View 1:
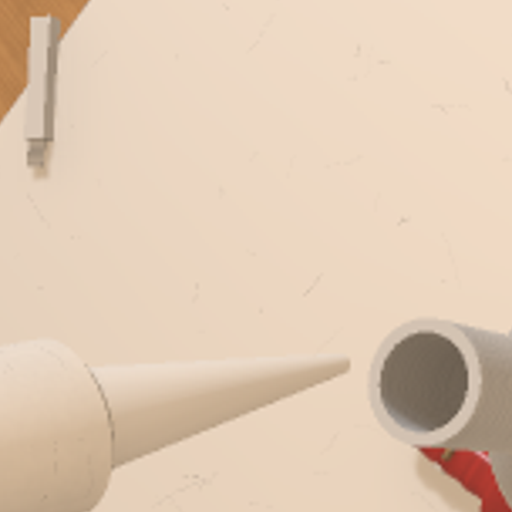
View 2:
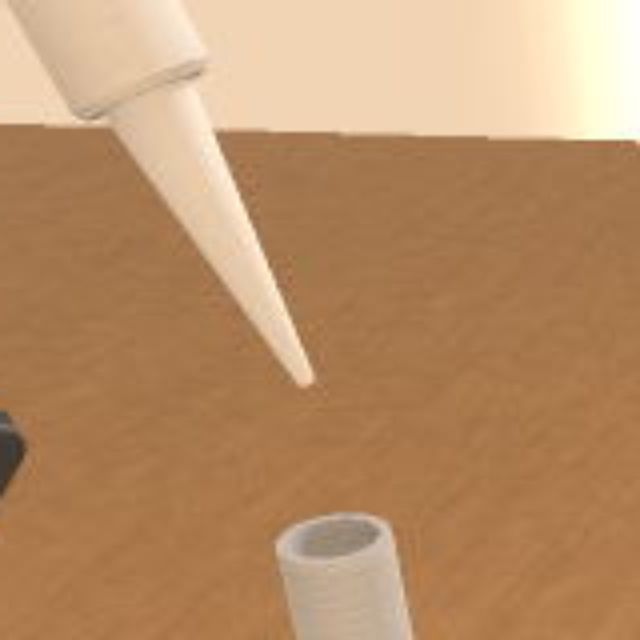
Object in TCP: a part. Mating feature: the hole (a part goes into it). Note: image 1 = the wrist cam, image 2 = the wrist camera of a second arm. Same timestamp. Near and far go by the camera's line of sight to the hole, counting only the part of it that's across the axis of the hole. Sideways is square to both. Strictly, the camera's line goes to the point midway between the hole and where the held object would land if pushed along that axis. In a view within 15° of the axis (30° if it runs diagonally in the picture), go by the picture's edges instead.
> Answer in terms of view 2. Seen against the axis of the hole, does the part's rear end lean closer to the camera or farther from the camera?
Farther
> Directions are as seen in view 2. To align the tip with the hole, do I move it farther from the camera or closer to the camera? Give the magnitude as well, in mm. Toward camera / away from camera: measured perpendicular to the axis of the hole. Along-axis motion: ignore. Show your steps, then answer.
View 2: tip at (307, 383), hole at (333, 538)
View 1: tip at (343, 363), hole at (423, 382)
Let g be the gap along the axis, d the offset away from view 2's camera, and s the offset to the right in view 2
s ≈ 0.8 mm
In view 2 it looks 17.9 mm out along the axis: 0.91 g + 0.41 d = 17.9
In view 1 it looks 8.2 mm out along the axis: 0.47 g + 0.88 d - 0.09 s = 8.2
Solving: g = 20.3 mm, d = -1.5 mm
Final answer: Farther, 1.5 mm
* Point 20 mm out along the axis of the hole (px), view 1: (331, 368)
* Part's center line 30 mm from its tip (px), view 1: (100, 418)
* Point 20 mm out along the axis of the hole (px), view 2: (299, 383)
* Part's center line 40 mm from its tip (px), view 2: (112, 34)
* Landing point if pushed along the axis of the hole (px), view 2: (341, 541)
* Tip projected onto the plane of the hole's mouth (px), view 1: (436, 378)
